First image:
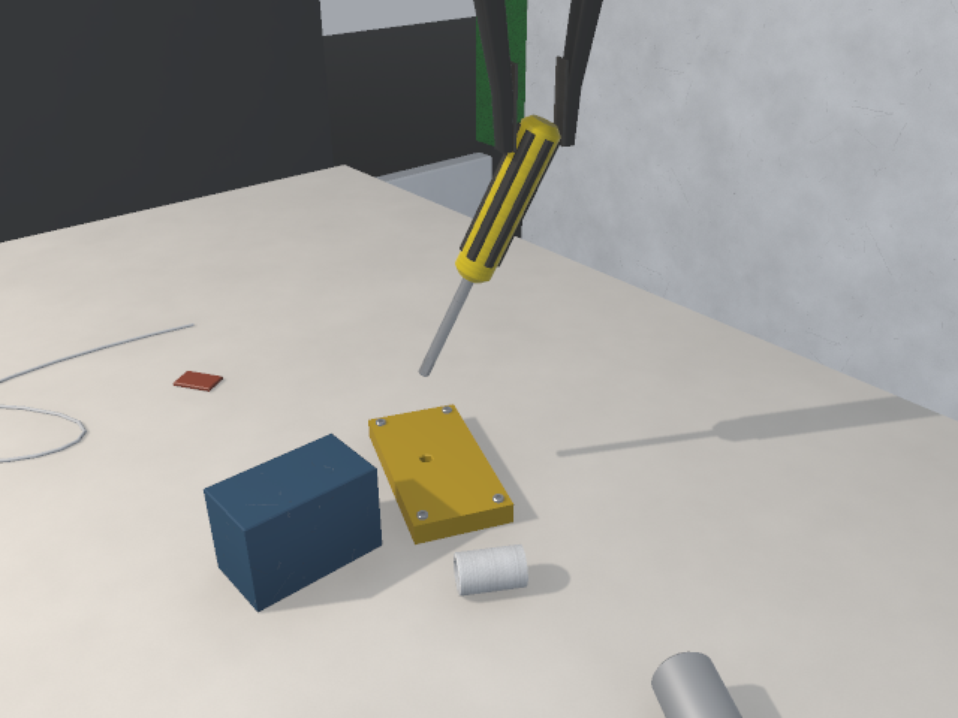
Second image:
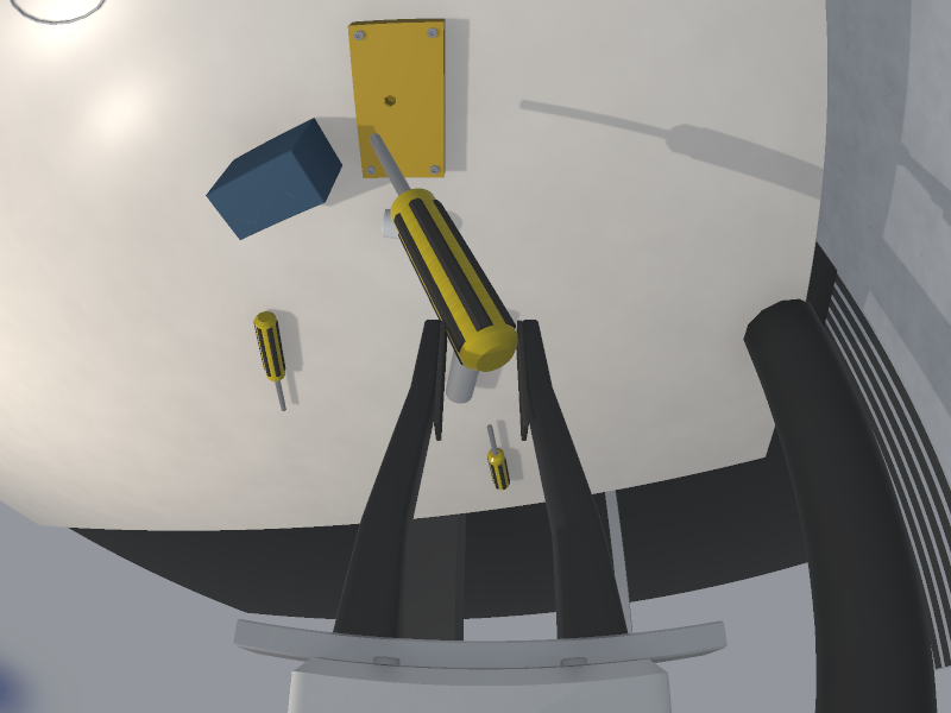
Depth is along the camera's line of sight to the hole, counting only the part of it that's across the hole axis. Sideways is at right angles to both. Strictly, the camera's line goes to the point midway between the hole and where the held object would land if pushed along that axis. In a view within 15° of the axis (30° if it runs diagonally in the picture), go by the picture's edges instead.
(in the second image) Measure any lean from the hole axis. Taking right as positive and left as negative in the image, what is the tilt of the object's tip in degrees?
-24°
